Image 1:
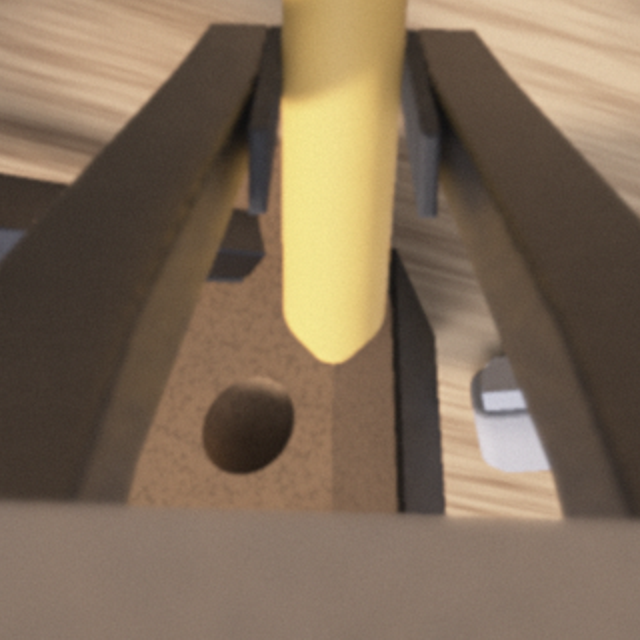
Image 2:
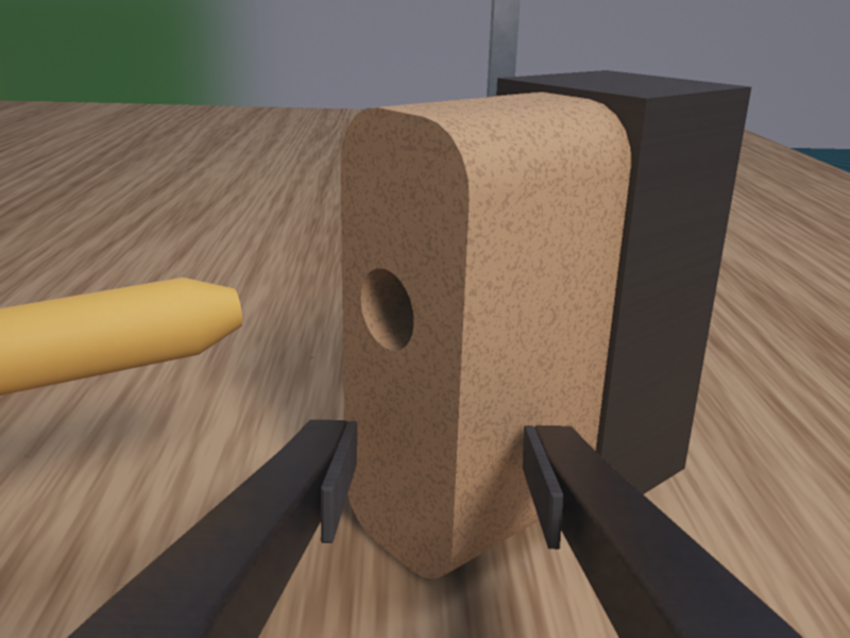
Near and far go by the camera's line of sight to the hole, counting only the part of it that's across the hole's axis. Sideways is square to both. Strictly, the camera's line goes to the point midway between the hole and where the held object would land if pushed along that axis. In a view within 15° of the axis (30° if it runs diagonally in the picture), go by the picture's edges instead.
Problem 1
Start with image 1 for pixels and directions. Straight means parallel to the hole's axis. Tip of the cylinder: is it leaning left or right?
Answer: Left.

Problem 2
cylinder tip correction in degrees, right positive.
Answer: 16.4

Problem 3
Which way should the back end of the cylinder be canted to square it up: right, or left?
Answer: It should be canted left.

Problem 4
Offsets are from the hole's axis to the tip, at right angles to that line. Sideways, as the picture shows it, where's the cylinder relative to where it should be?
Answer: Too far right
